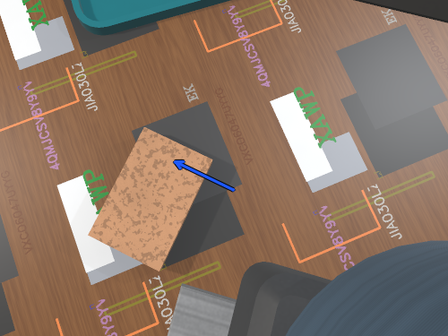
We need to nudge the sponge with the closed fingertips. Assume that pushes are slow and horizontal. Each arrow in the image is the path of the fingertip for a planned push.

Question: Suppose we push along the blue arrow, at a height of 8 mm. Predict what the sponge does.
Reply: It slides, and turns counterclockwise by about 30° (seen from above).
